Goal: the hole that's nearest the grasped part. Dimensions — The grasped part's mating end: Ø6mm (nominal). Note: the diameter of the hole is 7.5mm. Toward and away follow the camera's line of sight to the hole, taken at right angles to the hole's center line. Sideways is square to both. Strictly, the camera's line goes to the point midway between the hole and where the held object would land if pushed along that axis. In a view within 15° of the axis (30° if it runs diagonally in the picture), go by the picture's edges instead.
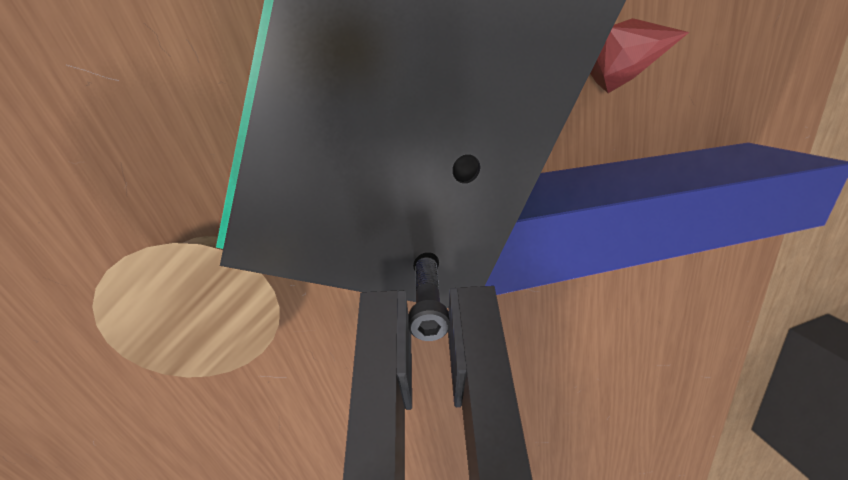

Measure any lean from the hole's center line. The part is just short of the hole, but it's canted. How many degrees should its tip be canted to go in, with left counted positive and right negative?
+13.8°
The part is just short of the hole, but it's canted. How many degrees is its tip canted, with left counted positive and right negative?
-13.8°
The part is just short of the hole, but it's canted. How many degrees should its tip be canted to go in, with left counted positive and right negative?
+13.8°
